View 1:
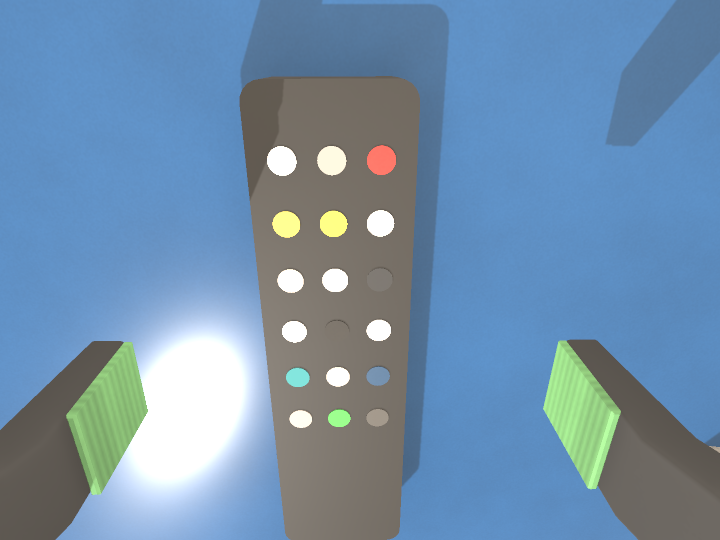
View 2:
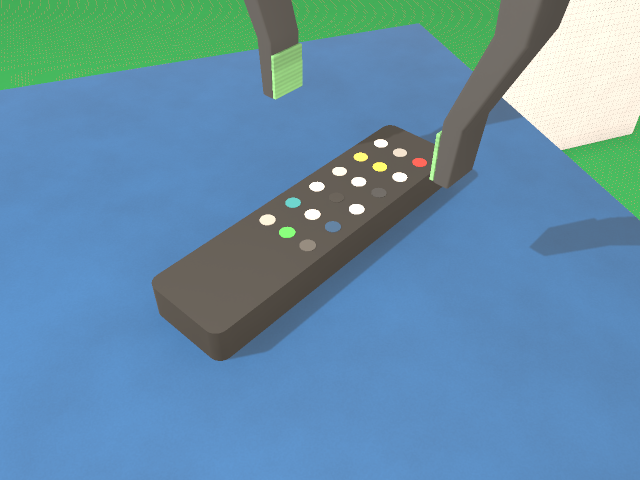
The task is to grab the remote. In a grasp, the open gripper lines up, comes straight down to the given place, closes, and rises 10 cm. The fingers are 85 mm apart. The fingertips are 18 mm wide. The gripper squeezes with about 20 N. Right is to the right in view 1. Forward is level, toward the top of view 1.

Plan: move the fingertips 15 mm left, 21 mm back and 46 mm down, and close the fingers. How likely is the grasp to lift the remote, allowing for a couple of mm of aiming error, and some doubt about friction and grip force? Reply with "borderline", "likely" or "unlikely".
likely

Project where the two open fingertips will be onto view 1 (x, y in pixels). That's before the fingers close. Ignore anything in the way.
(165, 340) and (433, 339)
